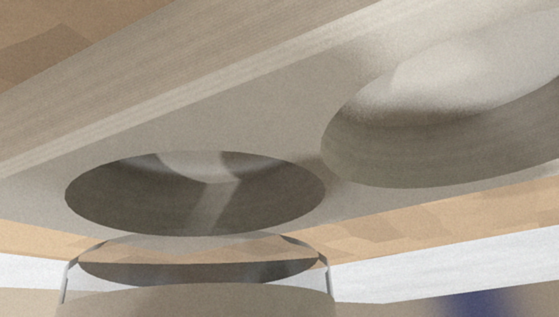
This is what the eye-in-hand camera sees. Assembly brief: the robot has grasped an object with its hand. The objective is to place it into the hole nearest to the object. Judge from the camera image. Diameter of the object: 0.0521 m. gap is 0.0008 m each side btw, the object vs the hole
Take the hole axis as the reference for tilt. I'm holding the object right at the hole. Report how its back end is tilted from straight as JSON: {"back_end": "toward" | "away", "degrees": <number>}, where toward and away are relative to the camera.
{"back_end": "toward", "degrees": 4}
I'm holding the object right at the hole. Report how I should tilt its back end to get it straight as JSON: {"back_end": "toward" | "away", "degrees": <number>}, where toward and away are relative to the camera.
{"back_end": "away", "degrees": 4}
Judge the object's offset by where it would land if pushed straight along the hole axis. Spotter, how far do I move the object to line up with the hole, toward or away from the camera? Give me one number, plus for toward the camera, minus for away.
+1.9 mm
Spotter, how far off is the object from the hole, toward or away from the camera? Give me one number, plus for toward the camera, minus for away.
-1.9 mm
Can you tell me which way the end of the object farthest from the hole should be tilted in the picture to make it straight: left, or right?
Right
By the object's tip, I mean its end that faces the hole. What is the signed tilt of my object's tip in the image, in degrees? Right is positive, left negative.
2°
